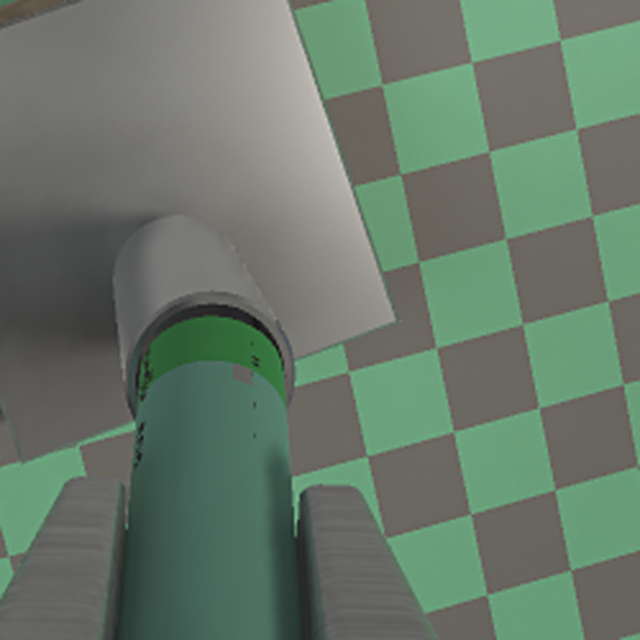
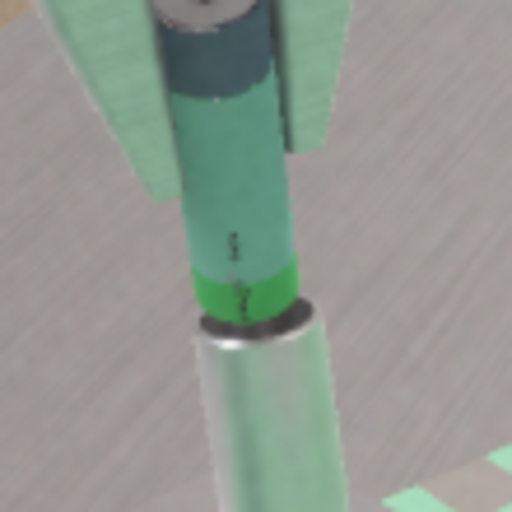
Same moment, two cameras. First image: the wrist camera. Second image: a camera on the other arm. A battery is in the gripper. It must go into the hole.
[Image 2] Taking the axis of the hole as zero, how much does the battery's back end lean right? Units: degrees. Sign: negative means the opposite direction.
0

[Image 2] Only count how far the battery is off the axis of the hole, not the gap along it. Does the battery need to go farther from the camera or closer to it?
Closer to the camera, by 1.4 mm.

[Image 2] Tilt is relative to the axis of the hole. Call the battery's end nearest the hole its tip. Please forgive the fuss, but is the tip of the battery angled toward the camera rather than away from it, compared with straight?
No

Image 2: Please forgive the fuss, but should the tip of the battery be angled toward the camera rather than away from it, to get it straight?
Yes
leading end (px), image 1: x=211, y=374
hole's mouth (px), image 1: x=210, y=377
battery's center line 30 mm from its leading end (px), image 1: x=210, y=615
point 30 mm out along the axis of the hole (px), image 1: x=249, y=494
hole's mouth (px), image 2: x=256, y=315
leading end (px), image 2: x=247, y=287
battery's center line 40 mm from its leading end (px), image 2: x=215, y=56
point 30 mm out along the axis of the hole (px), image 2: x=226, y=106
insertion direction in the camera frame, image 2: [0.16, 0.95, 0.26]
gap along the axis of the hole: 3.7 mm
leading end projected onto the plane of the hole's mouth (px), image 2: x=250, y=312
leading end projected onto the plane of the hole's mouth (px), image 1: x=208, y=363

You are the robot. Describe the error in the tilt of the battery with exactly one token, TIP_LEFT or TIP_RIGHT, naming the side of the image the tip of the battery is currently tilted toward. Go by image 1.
TIP_RIGHT

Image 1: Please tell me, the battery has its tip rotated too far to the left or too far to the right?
Too far to the right.
